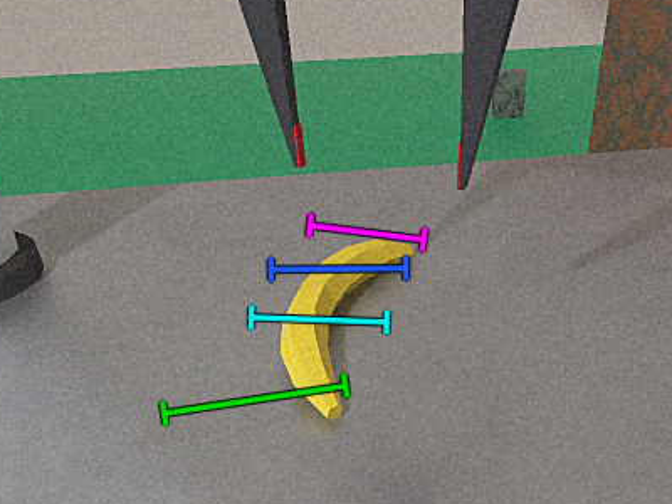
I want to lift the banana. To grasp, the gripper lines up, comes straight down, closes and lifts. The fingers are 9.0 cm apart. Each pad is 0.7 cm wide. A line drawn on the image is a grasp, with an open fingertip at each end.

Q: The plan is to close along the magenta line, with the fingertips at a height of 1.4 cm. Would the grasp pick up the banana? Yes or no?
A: No
